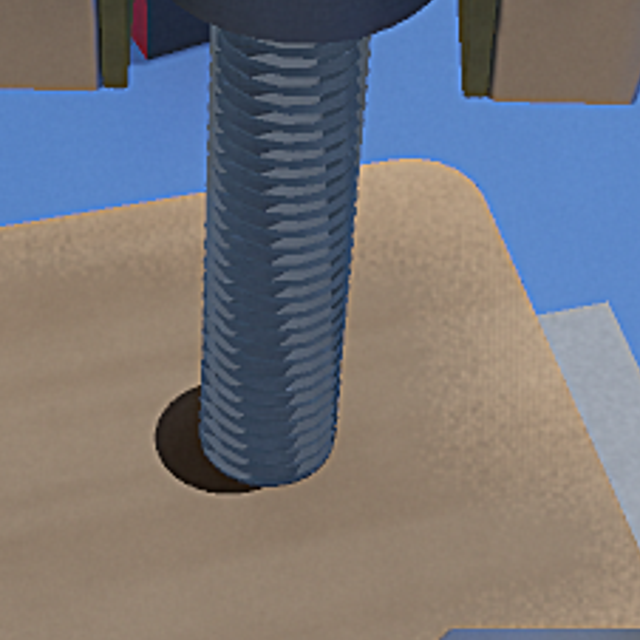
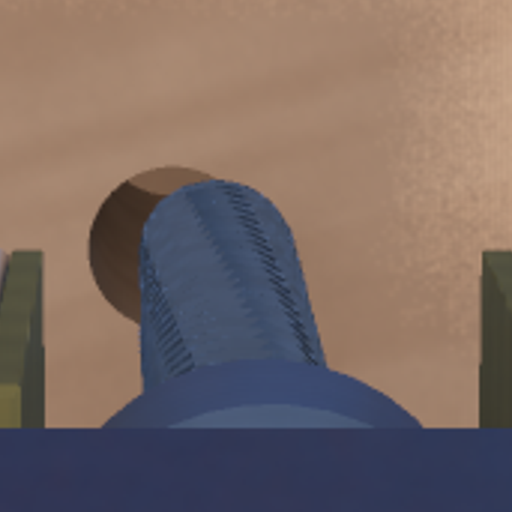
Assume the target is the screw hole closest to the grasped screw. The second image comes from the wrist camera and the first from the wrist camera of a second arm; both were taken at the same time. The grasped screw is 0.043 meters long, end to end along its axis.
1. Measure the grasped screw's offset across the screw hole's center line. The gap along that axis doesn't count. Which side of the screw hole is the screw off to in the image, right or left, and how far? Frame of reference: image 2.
Right, 2.2 mm

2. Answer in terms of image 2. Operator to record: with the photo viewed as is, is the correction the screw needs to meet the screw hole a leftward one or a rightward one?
Leftward
